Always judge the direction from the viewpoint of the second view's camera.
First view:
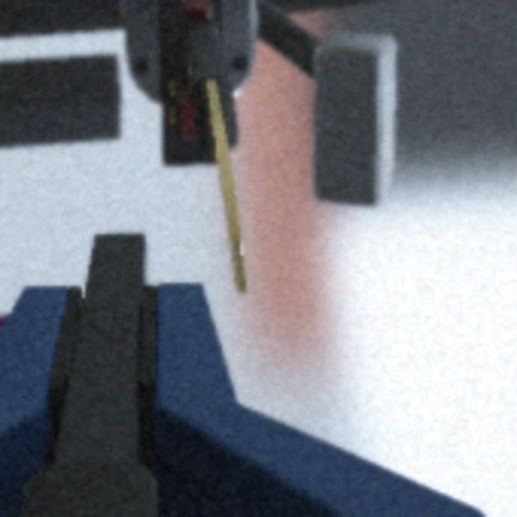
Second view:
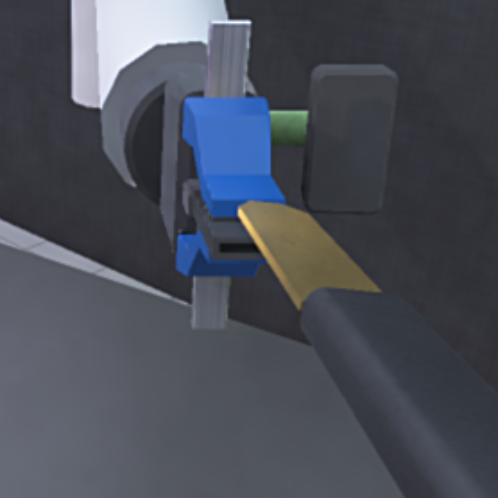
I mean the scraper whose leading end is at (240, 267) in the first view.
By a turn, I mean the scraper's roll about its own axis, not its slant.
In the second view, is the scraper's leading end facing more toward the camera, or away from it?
away
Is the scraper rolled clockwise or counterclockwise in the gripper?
clockwise
